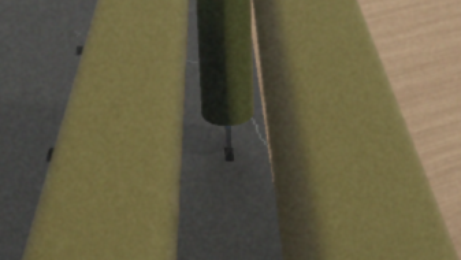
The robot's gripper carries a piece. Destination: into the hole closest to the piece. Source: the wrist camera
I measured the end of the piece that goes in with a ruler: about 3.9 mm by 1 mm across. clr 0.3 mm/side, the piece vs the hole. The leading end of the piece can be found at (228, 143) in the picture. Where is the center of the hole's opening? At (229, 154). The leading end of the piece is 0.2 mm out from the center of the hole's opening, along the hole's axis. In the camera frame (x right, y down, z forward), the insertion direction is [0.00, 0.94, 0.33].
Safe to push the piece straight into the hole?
No. Swing the piece's top 2.3 deg right, pivoting on its tip. Shift the piece 3.2 mm toward the camera. Then guide it straight in.

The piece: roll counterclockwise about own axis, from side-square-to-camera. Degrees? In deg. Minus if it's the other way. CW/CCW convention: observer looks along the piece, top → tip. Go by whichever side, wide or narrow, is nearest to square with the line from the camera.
0.1
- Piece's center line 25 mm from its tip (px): (224, 15)
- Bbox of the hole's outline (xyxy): [224, 147, 234, 161]
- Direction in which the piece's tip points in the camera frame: [0.04, 0.94, 0.32]
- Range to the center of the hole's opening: 16.0 cm
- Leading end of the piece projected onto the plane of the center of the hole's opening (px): (228, 143)
